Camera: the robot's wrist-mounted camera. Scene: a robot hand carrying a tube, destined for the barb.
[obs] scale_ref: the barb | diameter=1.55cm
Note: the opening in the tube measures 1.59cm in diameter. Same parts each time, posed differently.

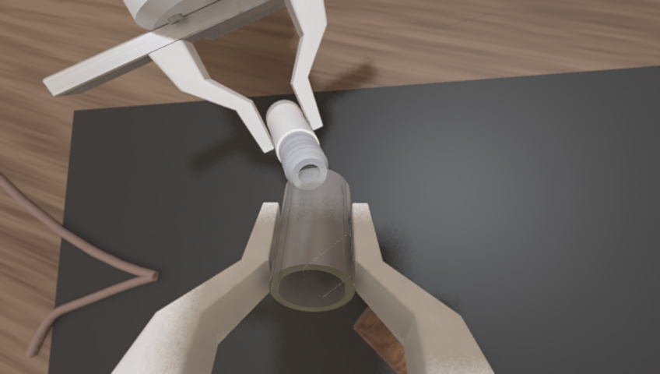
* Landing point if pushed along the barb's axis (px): (309, 174)
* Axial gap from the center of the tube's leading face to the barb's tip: 11 mm

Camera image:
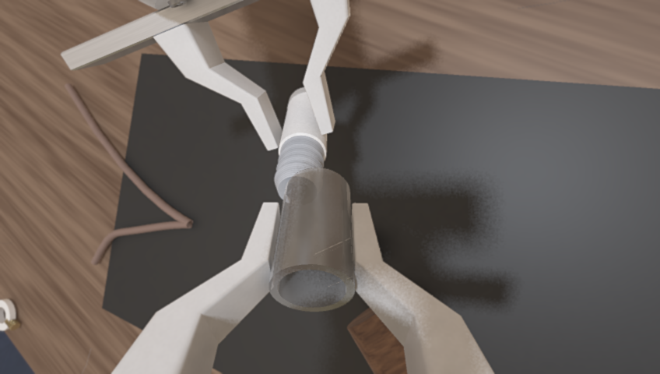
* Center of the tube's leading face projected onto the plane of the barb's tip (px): (317, 191)
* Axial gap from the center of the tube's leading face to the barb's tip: 0 mm

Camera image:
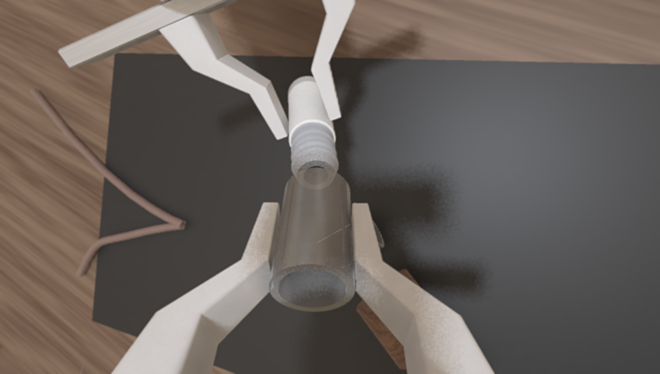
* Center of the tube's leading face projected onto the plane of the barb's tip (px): (316, 179)
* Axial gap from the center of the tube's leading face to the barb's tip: 6 mm

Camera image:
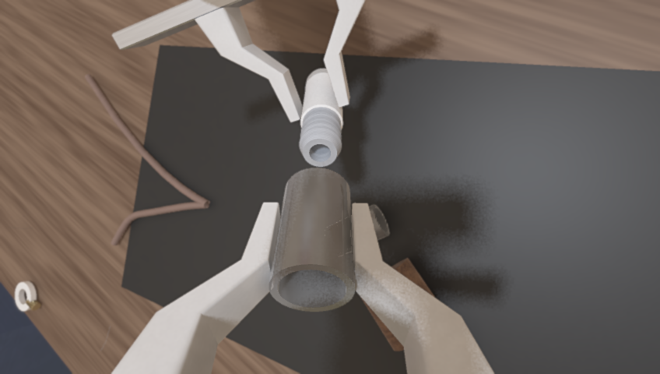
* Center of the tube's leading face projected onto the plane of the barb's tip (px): (320, 153)
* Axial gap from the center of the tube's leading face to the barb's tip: 21 mm

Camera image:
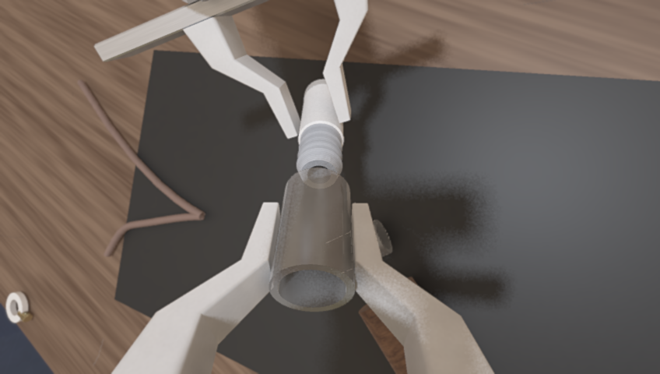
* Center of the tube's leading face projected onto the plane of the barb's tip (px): (318, 174)
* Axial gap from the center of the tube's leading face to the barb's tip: 9 mm

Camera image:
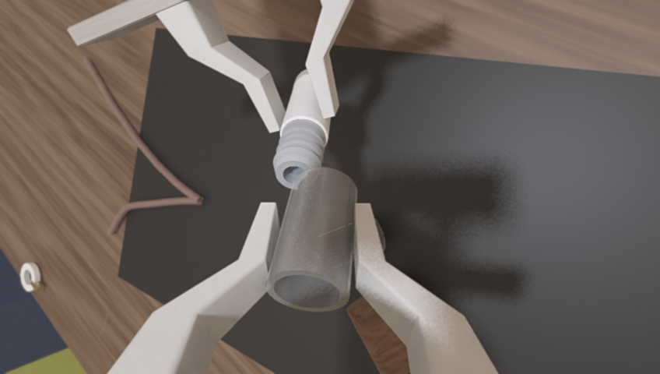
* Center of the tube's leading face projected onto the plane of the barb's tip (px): (325, 183)
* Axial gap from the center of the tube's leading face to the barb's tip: 3 mm
